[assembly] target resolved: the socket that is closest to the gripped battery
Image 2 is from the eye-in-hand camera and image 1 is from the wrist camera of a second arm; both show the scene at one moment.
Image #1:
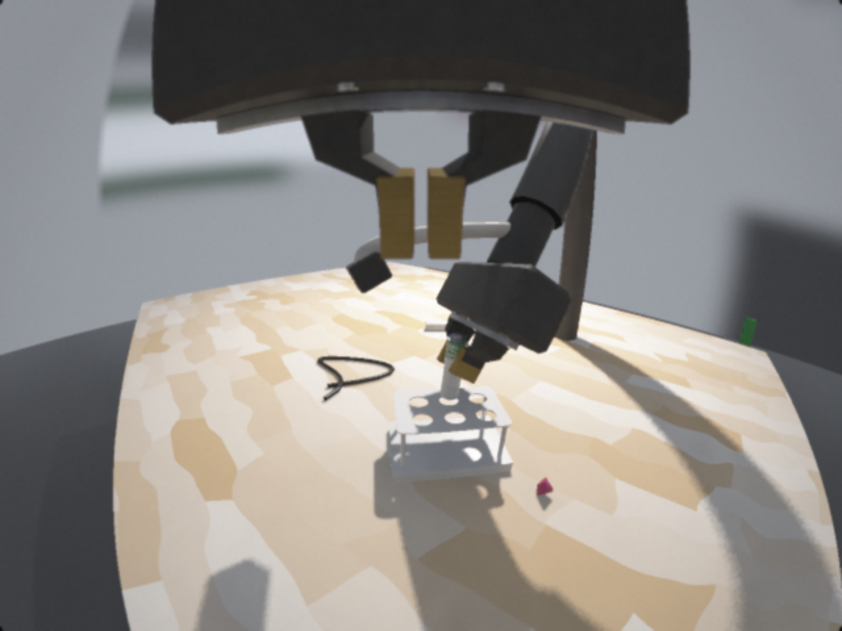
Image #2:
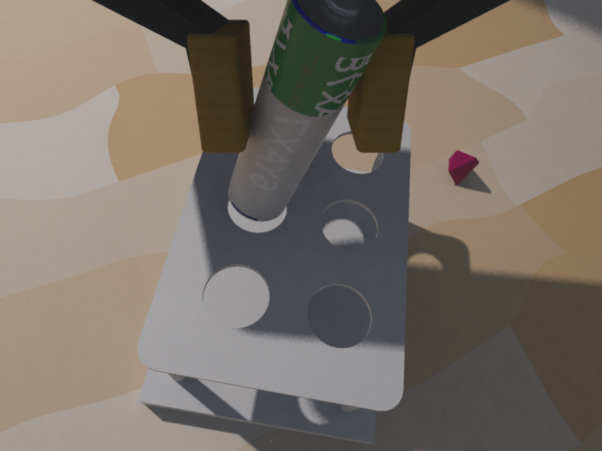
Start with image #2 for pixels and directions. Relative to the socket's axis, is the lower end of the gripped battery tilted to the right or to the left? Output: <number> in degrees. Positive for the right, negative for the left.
-11

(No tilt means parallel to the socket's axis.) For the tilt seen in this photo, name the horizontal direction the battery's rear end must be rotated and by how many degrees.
Left, 11°

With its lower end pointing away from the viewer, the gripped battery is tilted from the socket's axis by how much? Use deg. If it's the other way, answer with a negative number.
-1

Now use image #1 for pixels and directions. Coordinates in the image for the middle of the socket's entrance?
(448, 399)

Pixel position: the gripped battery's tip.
(449, 394)

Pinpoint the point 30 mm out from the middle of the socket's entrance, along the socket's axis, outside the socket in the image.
(450, 373)

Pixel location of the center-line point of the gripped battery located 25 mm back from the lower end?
(452, 374)

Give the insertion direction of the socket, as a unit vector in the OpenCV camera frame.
[-0.02, 0.95, 0.30]

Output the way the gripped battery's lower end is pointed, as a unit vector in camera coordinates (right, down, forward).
[-0.08, 0.88, 0.46]

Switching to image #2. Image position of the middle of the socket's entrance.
(257, 206)

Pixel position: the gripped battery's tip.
(257, 195)

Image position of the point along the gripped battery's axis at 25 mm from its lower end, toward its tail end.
(279, 145)

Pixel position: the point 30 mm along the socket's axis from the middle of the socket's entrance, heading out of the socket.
(262, 146)

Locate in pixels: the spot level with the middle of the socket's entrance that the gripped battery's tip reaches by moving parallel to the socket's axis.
(257, 206)

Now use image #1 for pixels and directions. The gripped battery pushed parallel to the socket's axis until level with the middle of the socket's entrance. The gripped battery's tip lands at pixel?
(448, 399)
